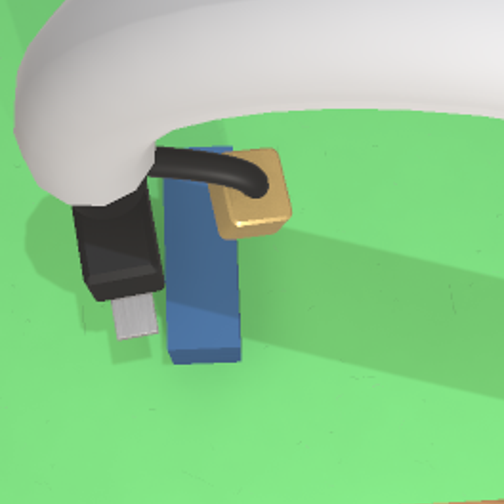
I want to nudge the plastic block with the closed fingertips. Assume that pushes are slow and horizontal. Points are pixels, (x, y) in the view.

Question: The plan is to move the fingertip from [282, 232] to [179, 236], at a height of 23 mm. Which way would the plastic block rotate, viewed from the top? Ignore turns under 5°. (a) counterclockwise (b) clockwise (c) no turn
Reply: a
